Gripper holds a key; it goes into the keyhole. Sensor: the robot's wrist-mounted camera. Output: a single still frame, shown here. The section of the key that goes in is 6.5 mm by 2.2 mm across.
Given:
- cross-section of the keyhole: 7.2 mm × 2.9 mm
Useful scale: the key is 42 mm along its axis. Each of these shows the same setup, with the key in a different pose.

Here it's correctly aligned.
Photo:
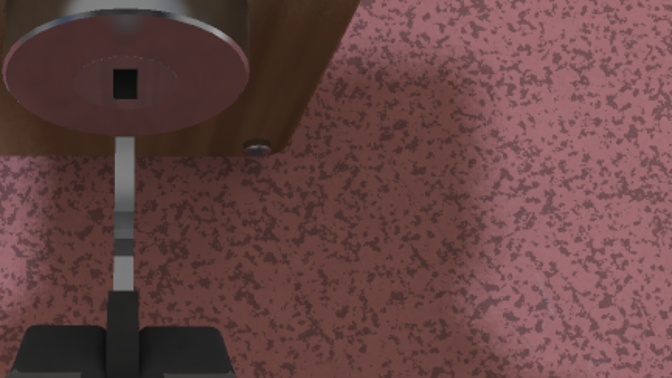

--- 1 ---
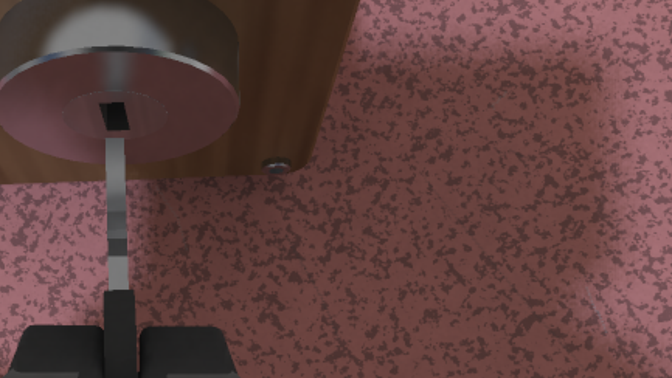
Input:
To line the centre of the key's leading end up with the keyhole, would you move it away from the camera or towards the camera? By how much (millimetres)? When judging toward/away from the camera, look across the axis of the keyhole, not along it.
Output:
0.3 mm towards

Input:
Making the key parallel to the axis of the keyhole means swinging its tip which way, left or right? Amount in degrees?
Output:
2.1° right
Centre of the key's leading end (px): (114, 141)

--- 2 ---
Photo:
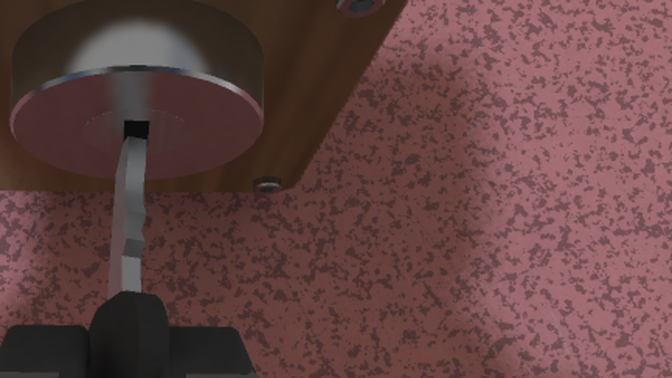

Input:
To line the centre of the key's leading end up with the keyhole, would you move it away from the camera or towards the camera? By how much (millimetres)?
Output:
1.4 mm towards

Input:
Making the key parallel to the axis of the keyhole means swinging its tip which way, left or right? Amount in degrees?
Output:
3.2° left
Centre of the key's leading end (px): (134, 141)

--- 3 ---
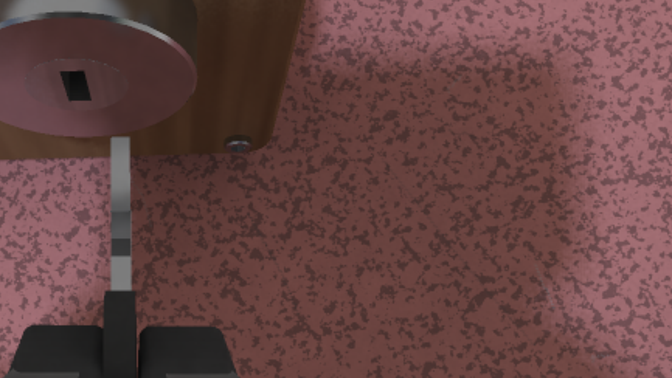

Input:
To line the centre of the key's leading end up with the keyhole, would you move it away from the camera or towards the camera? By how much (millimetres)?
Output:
1.3 mm away

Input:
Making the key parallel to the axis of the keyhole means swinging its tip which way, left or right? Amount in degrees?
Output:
1.0° right
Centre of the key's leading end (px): (120, 140)

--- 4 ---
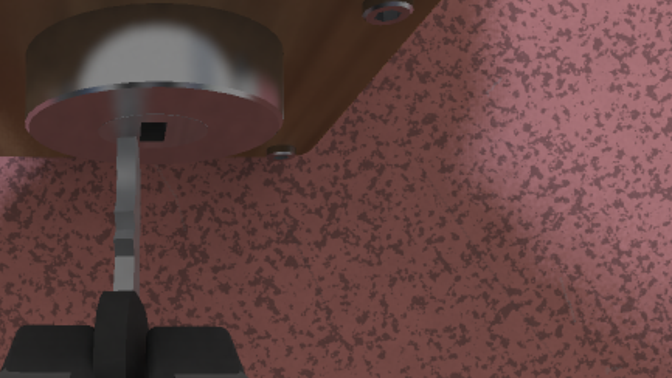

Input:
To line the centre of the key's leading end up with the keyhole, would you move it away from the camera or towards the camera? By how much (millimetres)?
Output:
2.3 mm towards
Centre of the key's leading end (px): (127, 140)

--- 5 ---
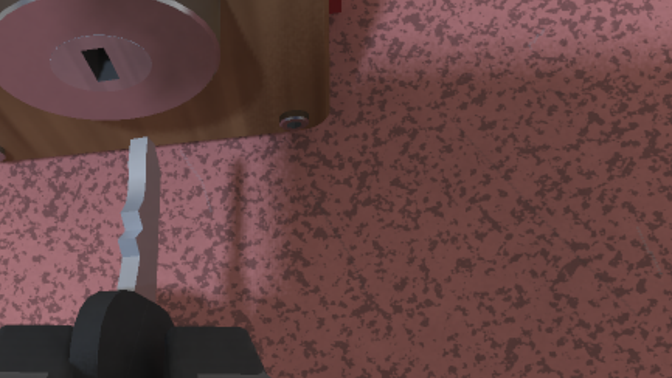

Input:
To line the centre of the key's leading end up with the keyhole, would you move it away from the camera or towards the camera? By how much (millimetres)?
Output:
1.7 mm away

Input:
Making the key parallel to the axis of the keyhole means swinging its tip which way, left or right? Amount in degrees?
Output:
1.7° left
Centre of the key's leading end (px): (142, 141)

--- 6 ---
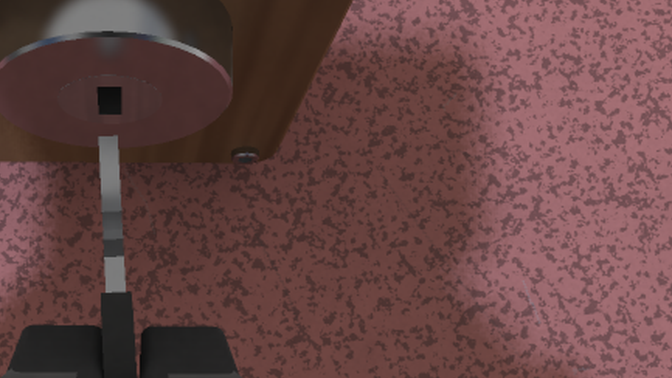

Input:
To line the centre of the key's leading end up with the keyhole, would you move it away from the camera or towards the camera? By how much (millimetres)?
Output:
1.4 mm away

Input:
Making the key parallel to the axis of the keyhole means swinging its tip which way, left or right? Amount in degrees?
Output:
3.4° right
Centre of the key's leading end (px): (108, 139)

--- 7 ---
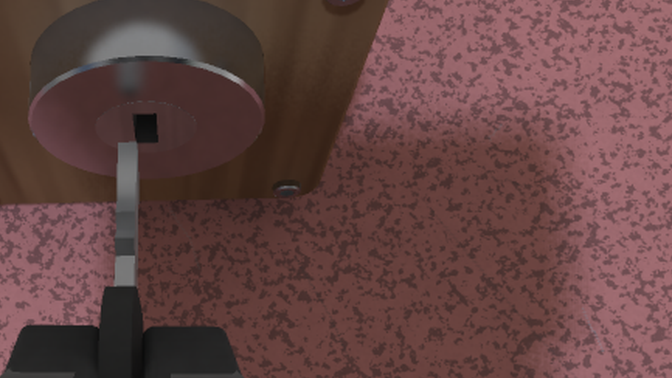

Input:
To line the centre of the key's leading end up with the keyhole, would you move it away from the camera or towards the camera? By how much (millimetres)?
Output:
2.4 mm away

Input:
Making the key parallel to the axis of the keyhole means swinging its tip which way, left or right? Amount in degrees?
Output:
0.0°
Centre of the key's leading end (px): (128, 146)
